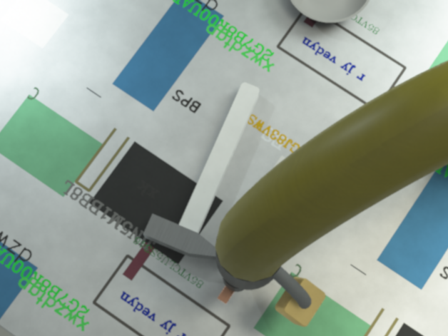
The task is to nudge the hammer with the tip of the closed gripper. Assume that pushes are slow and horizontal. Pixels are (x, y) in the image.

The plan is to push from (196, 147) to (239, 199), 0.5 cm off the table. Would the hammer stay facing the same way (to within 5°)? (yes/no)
no
